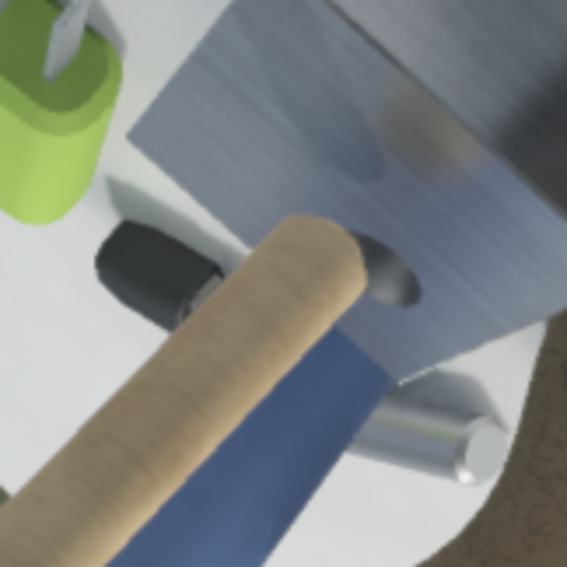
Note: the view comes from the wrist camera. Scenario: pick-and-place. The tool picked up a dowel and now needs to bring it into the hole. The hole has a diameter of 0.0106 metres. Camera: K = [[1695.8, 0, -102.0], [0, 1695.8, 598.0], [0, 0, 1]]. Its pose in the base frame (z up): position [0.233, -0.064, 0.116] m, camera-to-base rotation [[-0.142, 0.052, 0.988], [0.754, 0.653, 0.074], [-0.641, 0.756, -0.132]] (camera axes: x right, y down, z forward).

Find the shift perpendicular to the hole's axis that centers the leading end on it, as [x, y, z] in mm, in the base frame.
[9.5, 6.1, 0.0]

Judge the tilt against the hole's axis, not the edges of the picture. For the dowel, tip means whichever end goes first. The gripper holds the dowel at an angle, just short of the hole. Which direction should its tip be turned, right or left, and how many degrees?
Left, 3 degrees

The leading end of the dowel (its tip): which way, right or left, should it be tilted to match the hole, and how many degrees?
Left, 3°

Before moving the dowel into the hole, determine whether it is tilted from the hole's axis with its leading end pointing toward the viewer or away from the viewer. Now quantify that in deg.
away, 8°
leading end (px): [332, 246]

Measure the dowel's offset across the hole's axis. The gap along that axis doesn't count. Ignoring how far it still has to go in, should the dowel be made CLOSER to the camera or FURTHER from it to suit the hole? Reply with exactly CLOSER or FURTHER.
FURTHER
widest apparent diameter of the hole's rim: 108 px
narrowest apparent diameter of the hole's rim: 49 px
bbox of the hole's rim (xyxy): [330, 230, 421, 307]
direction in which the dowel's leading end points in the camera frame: [0.68, -0.69, 0.26]

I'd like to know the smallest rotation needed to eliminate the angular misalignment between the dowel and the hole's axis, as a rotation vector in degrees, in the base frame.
[-5, 7, 0]

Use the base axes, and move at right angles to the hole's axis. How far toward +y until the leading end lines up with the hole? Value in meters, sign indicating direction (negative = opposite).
0.0061

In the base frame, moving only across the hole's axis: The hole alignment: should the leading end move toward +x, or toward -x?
+x
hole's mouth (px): [375, 269]
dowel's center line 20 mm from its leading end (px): [194, 389]
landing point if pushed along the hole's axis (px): [370, 200]
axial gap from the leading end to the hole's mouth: 0.0058 m
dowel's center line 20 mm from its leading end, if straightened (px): [196, 408]
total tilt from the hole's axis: 9°
